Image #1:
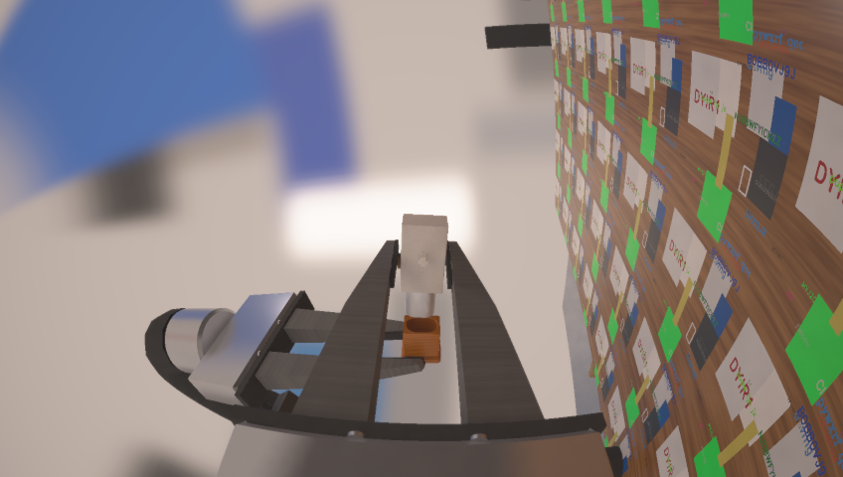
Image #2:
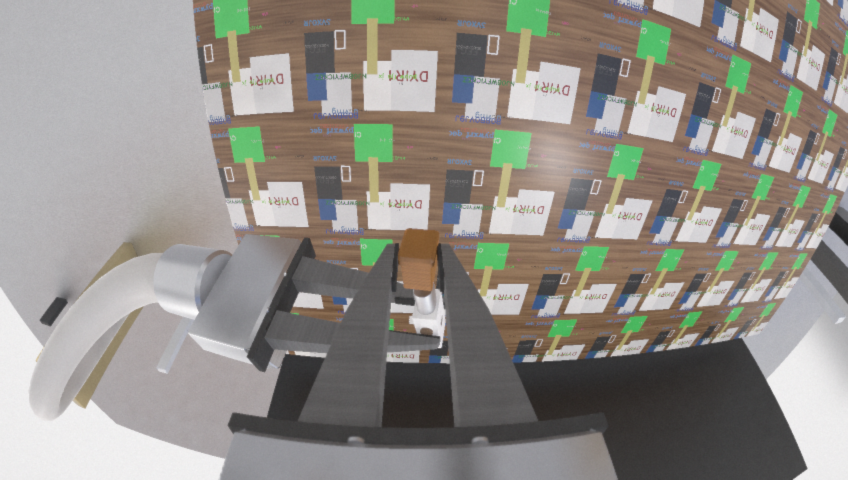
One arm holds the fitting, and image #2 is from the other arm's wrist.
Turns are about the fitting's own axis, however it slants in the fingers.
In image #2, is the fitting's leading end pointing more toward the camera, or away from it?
toward
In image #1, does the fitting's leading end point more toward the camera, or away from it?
away
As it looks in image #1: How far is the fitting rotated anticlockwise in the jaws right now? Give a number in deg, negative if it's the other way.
0
